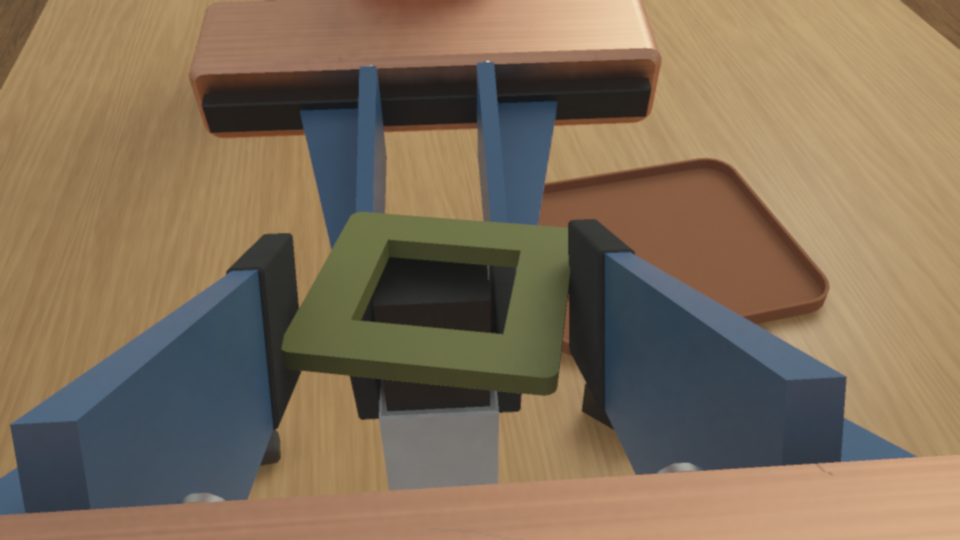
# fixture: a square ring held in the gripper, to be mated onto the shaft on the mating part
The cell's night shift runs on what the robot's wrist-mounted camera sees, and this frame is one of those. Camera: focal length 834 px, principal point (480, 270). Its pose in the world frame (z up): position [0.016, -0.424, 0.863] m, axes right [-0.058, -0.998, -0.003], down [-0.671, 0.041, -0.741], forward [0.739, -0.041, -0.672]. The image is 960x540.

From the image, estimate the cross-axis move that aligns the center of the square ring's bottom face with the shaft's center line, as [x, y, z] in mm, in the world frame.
[16.5, 2.0, 0.0]

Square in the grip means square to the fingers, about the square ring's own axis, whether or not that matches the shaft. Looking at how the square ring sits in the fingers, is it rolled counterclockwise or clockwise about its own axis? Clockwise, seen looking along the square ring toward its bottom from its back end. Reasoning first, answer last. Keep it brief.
Across its bottom, its midline runs from (321, 290) to (566, 312)
Square in the fingers, that would run from (315, 306) to (564, 295)
So it's rolled about 13° clockwise
So: Clockwise

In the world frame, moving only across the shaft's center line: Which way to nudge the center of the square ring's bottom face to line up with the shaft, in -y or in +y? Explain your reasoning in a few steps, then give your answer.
Move right ≈ -1.6 mm, along [0.02, -1.00, 0.00]
Move away from the camera ≈ 16.6 mm, along [1.00, 0.02, 0.00]
y: -1.6 × -1.0 + 16.6 × 0.02 = 1.9 mm
So: +y

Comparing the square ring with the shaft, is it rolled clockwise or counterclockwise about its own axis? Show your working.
Across its bottom, its midline runs from (321, 290) to (566, 312)
Matched to the shaft, that would run from (316, 305) to (565, 296)
So it's rolled about 12° clockwise
So: Clockwise

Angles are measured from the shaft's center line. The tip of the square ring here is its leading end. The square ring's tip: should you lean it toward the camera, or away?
away

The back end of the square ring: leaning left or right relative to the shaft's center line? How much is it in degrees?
Right, 1°

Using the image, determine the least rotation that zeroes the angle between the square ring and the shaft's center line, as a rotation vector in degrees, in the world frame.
[-1, -8, 0]

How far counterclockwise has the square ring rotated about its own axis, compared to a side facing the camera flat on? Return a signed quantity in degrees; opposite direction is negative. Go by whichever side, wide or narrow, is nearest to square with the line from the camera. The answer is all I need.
-12

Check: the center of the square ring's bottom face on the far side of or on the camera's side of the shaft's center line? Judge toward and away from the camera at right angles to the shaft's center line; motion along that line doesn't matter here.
Camera's side

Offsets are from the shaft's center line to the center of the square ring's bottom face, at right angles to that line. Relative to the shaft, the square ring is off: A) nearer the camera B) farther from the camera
A

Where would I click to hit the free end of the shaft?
(431, 264)

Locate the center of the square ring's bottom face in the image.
(441, 301)

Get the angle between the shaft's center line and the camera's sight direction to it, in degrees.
48°

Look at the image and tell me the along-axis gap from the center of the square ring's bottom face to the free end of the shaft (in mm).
5.3 mm

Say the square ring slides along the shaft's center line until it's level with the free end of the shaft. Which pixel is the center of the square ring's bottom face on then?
(442, 321)
